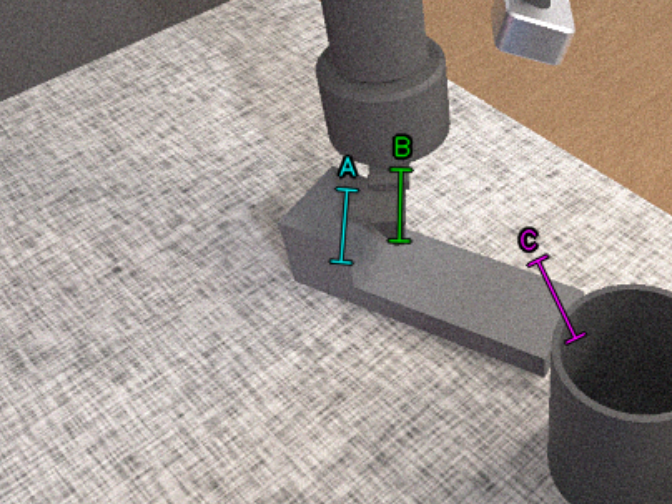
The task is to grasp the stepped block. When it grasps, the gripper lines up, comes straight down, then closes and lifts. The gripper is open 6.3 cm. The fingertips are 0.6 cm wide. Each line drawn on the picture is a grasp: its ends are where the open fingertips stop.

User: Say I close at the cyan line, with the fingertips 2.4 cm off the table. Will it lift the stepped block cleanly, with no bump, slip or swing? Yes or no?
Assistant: No
